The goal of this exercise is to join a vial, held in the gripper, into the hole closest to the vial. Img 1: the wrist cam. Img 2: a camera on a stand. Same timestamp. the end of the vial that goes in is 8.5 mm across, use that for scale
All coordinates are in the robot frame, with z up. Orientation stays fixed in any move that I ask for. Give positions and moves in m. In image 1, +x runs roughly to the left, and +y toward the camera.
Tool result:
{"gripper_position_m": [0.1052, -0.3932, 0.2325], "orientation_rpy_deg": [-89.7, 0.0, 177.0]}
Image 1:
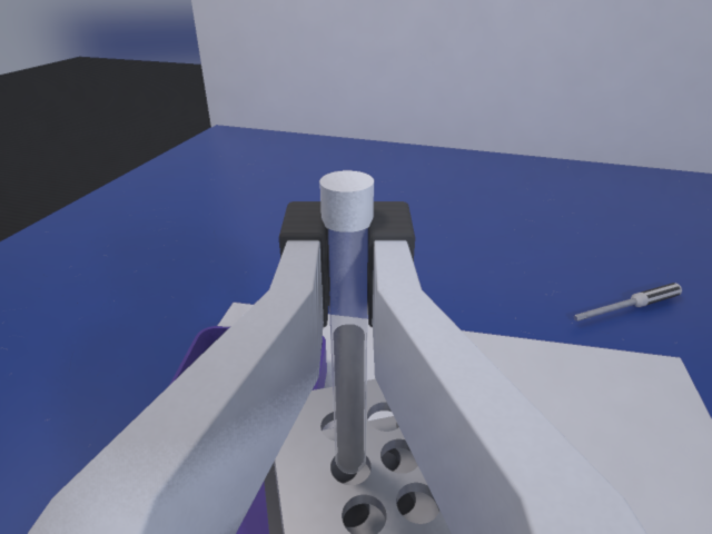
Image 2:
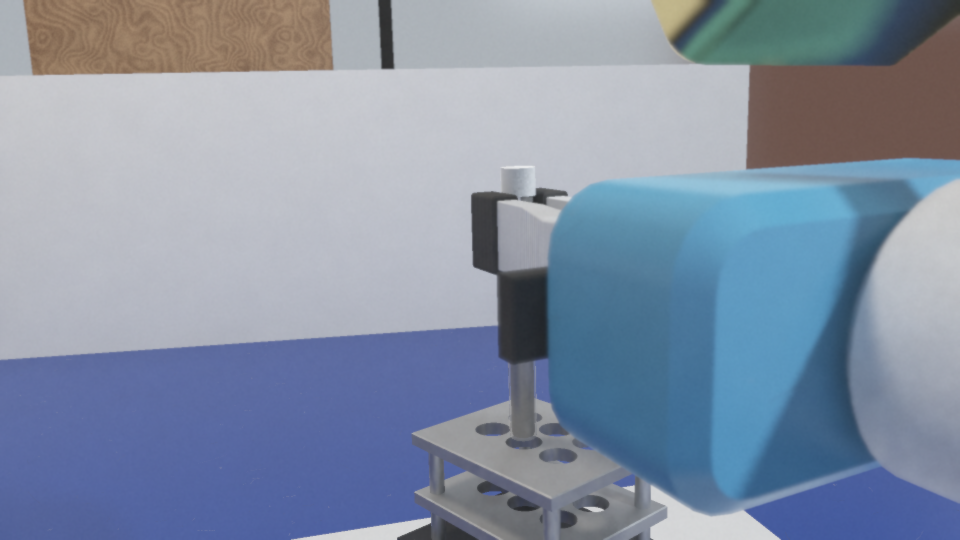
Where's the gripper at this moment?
[0.1052, -0.3932, 0.2325]

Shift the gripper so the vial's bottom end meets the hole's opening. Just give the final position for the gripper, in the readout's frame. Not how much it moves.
[0.1052, -0.3929, 0.2308]
